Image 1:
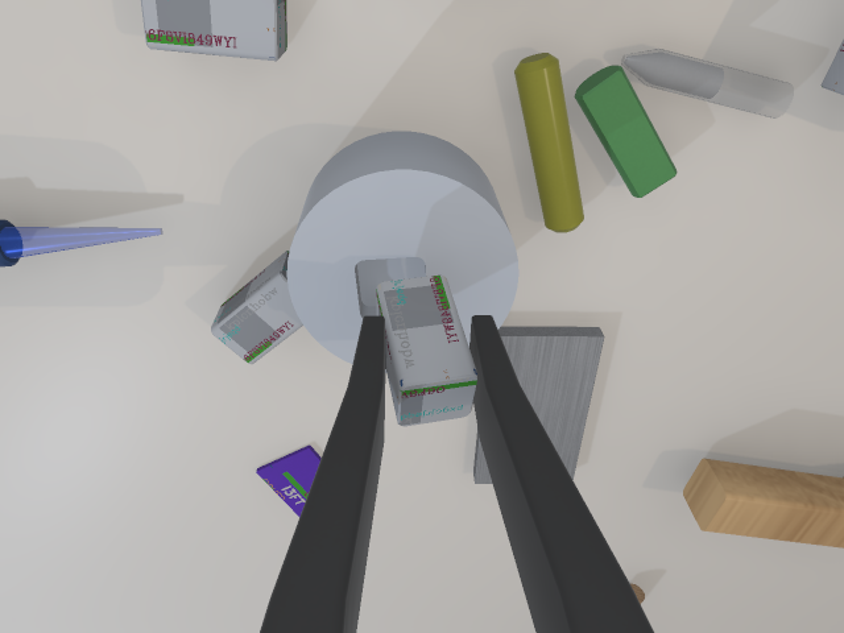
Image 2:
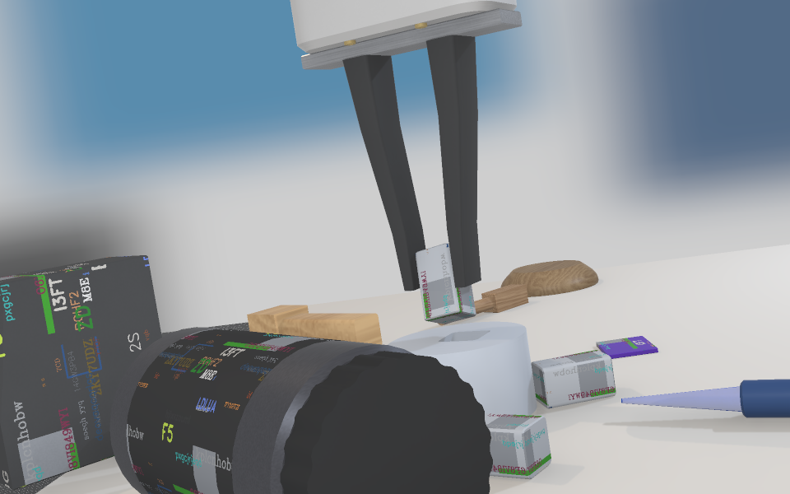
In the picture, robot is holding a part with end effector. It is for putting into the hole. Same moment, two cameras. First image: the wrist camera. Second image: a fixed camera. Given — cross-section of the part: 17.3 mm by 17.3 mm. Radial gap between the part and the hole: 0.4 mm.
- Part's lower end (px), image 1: (410, 300)
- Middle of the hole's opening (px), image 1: (392, 289)
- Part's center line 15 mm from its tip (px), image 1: (423, 348)
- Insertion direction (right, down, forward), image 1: [-0.04, -0.52, 0.85]
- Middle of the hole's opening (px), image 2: (464, 336)
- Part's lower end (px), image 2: (450, 318)
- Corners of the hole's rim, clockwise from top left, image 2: (436, 342), (453, 332), (491, 330), (476, 340)
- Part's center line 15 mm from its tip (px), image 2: (445, 284)
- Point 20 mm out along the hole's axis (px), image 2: (457, 289)
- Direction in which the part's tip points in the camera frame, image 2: [0.13, 0.95, -0.28]
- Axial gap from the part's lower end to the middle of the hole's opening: 8.2 mm
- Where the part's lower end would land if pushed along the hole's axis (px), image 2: (453, 337)
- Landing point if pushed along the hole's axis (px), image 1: (409, 285)
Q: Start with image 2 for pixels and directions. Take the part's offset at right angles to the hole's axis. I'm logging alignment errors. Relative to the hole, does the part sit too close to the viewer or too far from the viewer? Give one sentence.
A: It sits too far from the viewer.
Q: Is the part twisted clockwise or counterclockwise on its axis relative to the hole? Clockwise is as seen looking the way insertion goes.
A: Clockwise
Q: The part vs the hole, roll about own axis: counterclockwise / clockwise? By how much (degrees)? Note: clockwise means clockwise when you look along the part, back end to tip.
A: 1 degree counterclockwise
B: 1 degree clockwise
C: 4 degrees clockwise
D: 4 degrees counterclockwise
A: C
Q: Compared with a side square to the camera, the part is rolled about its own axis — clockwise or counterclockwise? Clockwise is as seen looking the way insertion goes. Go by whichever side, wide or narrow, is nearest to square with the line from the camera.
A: Clockwise
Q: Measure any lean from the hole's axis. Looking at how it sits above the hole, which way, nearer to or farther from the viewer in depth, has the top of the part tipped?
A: Away from the viewer
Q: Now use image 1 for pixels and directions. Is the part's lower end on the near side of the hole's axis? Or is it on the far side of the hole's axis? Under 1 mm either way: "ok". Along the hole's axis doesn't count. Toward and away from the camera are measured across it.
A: Near side
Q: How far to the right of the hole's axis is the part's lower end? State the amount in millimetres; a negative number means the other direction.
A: 4.6
